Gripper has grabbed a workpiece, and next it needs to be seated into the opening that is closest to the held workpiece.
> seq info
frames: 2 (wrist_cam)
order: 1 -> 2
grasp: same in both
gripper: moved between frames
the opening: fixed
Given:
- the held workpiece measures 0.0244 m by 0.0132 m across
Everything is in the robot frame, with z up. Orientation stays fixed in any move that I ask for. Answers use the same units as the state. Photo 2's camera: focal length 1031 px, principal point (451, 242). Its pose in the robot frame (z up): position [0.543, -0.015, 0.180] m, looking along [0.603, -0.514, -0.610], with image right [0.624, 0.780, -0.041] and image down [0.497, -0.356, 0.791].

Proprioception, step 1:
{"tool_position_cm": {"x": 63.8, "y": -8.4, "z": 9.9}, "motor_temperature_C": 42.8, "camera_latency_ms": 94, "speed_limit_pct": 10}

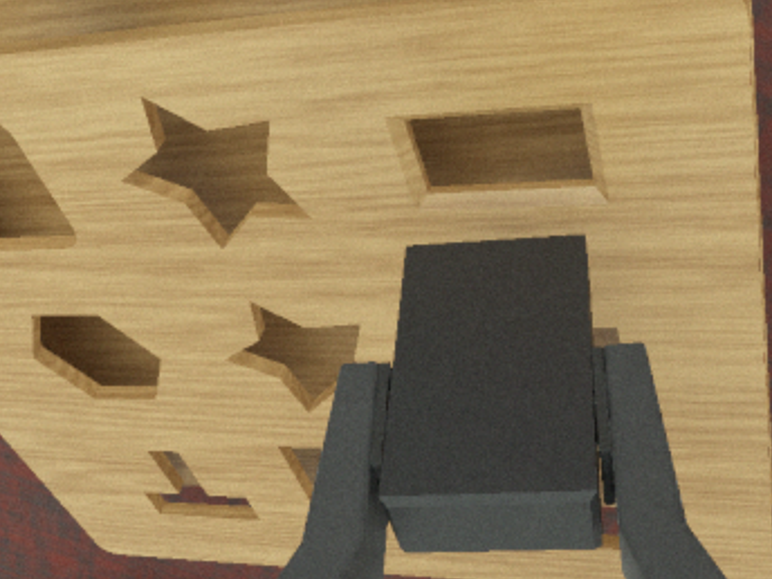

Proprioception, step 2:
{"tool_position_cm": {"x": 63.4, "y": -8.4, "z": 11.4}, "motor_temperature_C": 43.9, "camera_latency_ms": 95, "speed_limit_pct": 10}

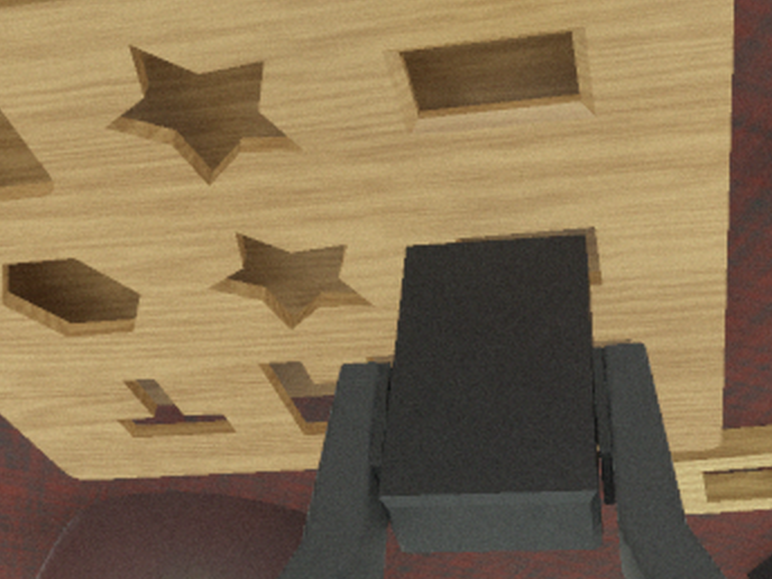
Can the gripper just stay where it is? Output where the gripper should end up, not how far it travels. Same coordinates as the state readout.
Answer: {"x": 63.4, "y": -8.4, "z": 11.4}
